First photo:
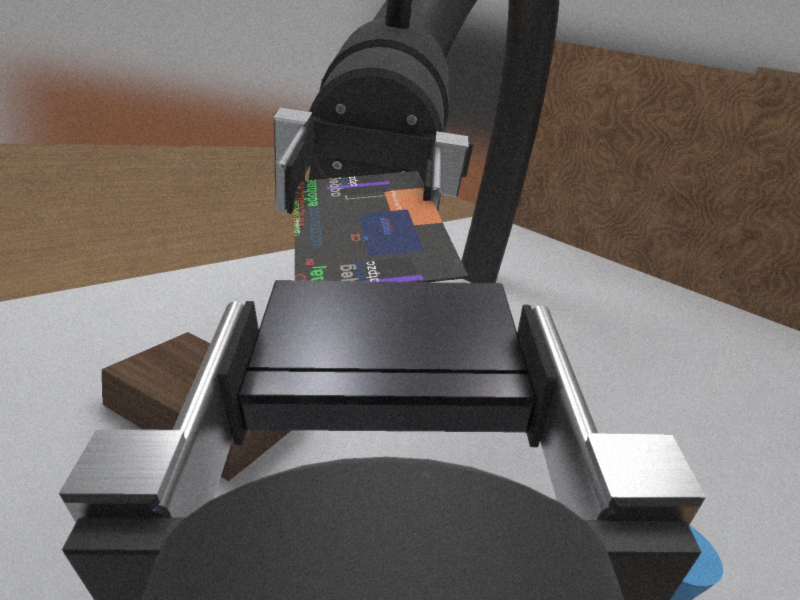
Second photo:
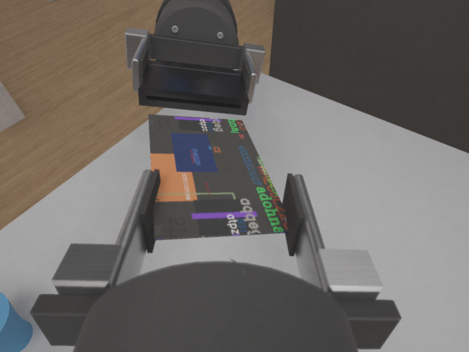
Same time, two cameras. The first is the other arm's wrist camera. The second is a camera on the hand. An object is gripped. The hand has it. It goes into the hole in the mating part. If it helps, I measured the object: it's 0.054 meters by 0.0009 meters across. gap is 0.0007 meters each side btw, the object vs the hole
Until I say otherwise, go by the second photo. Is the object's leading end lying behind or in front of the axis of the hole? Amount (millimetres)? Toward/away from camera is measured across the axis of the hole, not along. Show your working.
The second photo: tip at x=197, y=117, hole at x=194, y=102
The first photo: tip at x=383, y=286, hole at x=389, y=297
Let g be the gap along the axis, d the offset away from the second photo's camera, and s the offset to the right in the second photo
s ≈ 1.7 mm
In the second photo it looks 8.6 mm out along the axis: 0.45 g + 0.89 d - 0.01 s = 8.6
In the first photo it looks 3.4 mm out along the axis: 0.58 g - 0.81 d + 0.04 s = 3.4
Solving: g = 11.3 mm, d = 4.0 mm
Answer: Behind, 4.0 mm

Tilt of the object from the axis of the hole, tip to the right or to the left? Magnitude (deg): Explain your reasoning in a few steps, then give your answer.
Tip at x=197, y=117
50 mm back along its center line: x=212, y=173
If it were straight, that would be at x=196, y=173
The difference has a component of 16.5 px to the right
At about 2.22 px/mm, that's 16.5 / 2.22 = 7.4 mm
Its tail end leans asin(7.4 / 50) = 9° that way, so its tip points to the left
Answer: Left, 9 degrees

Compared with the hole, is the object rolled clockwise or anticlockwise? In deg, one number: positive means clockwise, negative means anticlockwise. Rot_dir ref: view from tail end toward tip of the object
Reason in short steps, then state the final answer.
Across its tip, its midline runs from x=150, y=114 to x=239, y=120
Matched to the hole, that would run from x=150, y=116 to x=240, y=118
So it's rolled about 3° clockwise
Answer: +3

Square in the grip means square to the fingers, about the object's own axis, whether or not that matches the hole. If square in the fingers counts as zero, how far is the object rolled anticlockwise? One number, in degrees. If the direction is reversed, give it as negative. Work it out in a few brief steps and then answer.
Across its tip, its midline runs from x=150, y=114 to x=239, y=120
Square in the fingers, that would run from x=151, y=121 to x=240, y=114
So it's rolled about 9° clockwise
Answer: -9
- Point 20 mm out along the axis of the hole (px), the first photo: x=389, y=261
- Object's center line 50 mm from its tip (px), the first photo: x=365, y=213
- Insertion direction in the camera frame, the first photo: [0.01, 0.58, -0.81]
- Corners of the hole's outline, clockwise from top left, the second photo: x=146, y=95, x=240, y=105, x=240, y=108, x=146, y=99
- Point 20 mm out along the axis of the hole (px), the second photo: x=194, y=119
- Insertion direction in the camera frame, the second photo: [-0.08, -0.64, 0.76]
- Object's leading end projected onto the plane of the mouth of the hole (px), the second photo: x=197, y=108
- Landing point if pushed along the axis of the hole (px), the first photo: x=382, y=308

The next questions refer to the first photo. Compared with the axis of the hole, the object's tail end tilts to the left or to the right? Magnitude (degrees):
Left, 9 degrees

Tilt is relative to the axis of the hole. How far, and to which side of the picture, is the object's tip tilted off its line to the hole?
9° to the right

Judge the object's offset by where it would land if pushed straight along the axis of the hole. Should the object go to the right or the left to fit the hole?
It should go to the right.

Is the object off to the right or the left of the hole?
It's off to the left.
